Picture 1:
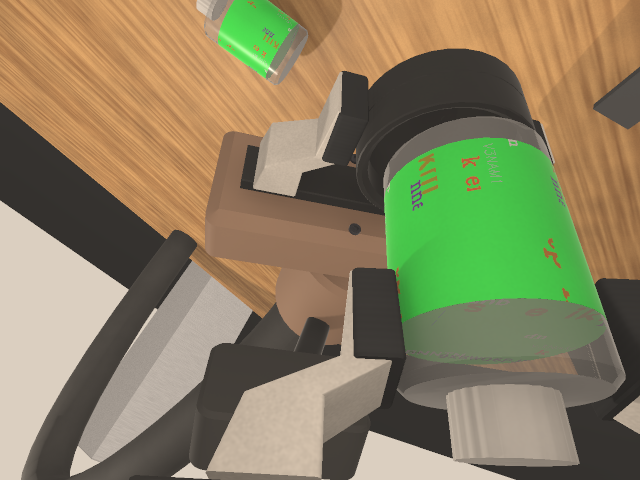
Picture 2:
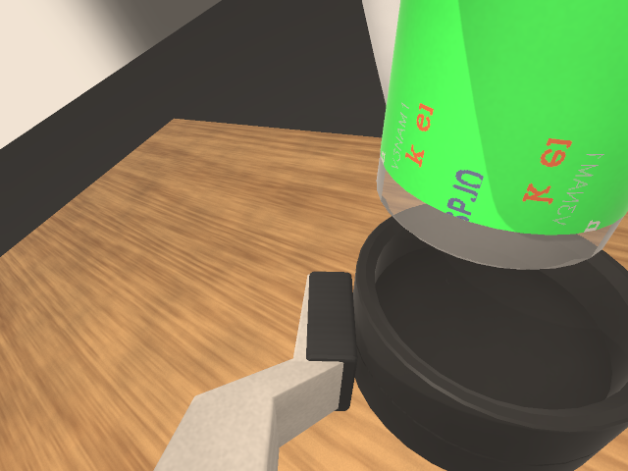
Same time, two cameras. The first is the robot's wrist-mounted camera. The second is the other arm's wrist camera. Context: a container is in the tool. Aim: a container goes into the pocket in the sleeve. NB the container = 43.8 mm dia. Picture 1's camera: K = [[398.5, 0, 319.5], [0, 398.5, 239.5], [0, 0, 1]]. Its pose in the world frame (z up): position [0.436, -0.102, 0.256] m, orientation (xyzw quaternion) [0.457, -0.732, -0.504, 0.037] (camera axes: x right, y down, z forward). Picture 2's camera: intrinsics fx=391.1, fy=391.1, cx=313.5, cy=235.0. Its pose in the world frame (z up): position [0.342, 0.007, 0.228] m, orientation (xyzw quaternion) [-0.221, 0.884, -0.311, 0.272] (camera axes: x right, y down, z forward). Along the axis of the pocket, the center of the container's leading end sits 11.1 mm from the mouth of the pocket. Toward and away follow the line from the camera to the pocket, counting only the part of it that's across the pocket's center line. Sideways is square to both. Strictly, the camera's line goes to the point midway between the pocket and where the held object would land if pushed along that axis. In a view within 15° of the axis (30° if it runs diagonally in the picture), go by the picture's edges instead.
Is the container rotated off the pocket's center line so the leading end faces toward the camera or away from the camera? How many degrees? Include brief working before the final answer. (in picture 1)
Leading end at [460, 171]
50 mm back along its center line: [491, 343]
If it were straight, that would be at [491, 344]
The difference has a component of 0.4 px toward the camera
At about 1.35 px/mm, that's 0.4 / 1.35 = 0.3 mm
Its back end leans asin(0.3 / 50) = 0° that way
=> 0°

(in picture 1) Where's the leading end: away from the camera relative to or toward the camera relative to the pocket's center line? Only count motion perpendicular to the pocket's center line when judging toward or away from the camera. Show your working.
Picture 1: leading end at [460, 171], pocket at [442, 172]
Picture 2: leading end at [483, 200], pocket at [500, 282]
Let g be the gap along the axis, d the offset away from picture 1's camera, and s the offset to the right in picture 1
s ≈ 5.0 mm
In picture 1 it looks 0.9 mm out along the axis: 0.77 g + 0.64 d - 0.01 s = 0.9
In picture 2 it looks -9.3 mm across the axis (right is positive): 0.94 d + 0.34 s = -9.3
Solving: g = 11.0 mm, d = -11.7 mm
=> Toward

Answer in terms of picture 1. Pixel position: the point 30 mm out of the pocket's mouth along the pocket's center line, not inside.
[454, 251]

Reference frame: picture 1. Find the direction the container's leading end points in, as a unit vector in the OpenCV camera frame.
[0.05, -0.85, 0.53]

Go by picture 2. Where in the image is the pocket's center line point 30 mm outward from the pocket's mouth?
[565, 144]

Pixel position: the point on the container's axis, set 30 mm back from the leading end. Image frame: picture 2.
[539, 40]

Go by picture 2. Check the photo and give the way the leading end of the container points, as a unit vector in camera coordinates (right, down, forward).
[-0.01, 0.77, 0.64]

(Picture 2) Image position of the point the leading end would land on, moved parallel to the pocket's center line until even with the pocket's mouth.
[468, 241]

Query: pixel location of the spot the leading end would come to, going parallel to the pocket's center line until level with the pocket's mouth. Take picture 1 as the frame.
[455, 143]
